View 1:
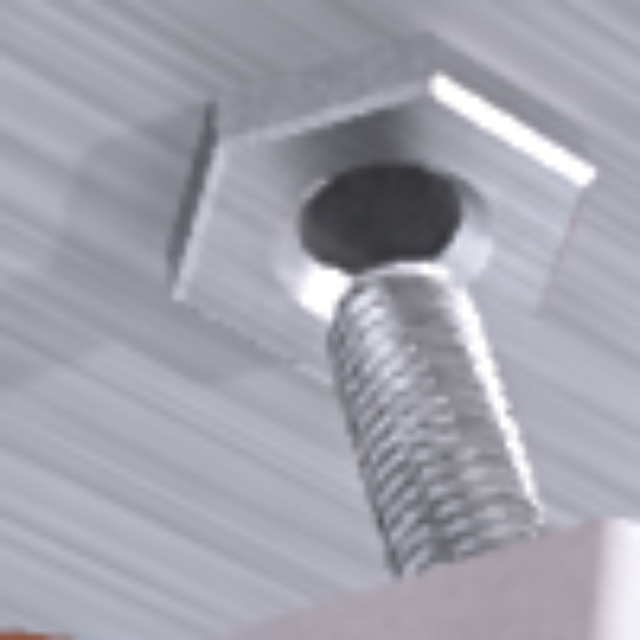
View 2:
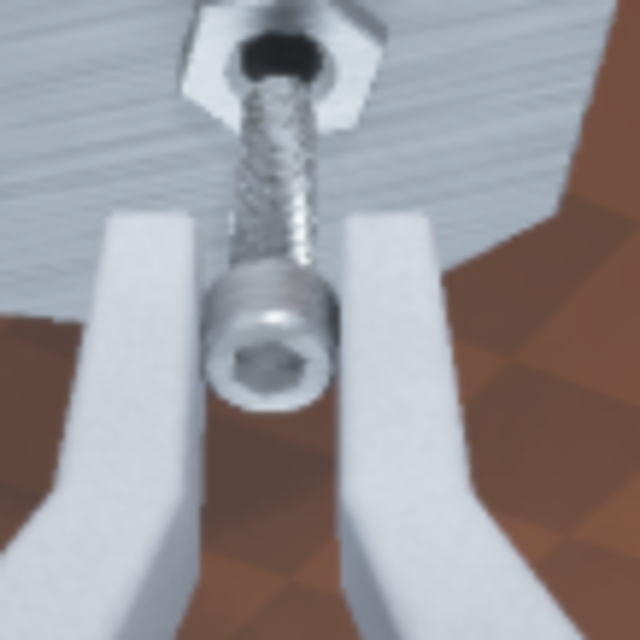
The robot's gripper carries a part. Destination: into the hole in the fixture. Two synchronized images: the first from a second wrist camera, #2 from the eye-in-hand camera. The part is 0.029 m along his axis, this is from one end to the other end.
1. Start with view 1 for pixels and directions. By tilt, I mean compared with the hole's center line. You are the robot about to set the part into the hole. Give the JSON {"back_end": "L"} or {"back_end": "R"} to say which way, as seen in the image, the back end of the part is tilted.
{"back_end": "R"}
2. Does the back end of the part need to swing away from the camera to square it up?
Yes
